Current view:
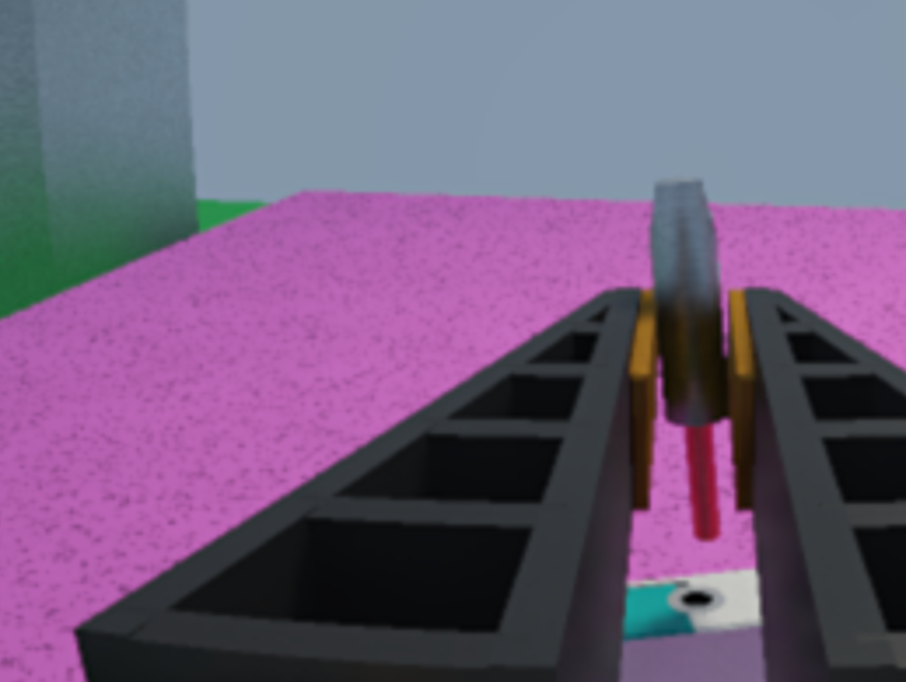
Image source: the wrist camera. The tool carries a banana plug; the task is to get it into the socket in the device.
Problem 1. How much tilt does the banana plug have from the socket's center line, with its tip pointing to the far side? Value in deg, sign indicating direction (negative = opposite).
-3
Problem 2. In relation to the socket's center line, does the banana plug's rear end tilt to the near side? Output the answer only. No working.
no
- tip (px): (707, 538)
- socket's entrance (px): (696, 599)
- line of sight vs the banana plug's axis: 66 degrees
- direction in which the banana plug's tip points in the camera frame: [0.08, 0.99, 0.13]
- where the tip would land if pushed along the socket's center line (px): (707, 599)
